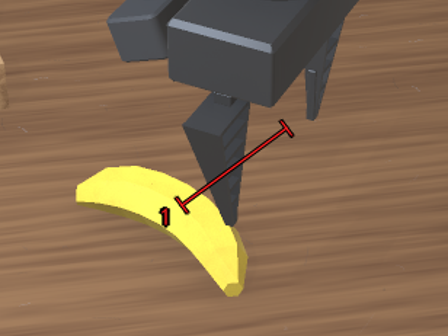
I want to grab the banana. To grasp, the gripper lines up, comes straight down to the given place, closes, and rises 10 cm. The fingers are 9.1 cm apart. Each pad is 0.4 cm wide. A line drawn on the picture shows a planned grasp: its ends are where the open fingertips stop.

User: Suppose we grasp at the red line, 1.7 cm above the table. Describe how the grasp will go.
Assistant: A finger hits the banana on the way in.
